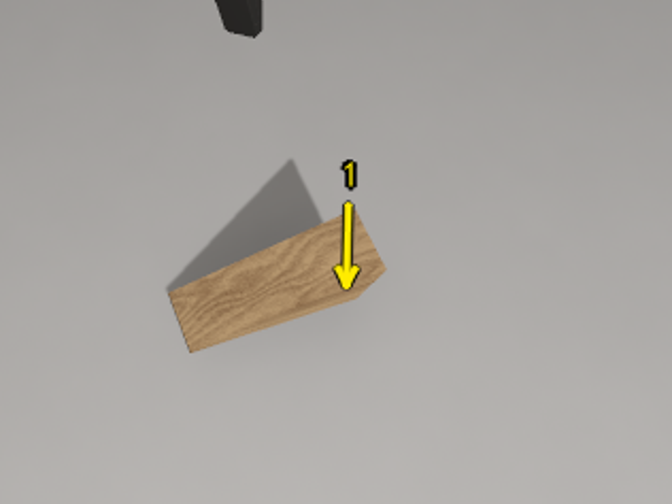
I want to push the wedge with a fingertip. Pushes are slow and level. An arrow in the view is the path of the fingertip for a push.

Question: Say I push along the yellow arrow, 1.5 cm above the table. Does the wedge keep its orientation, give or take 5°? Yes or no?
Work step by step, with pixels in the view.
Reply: The push goes from (348, 205) to (346, 285).
In the view, it goes mostly down.
The center of mass is at (292, 279).
The push's line passes right of the center of mass.
Pushing down, right of the center of mass, turns it clockwise.
Answer: No
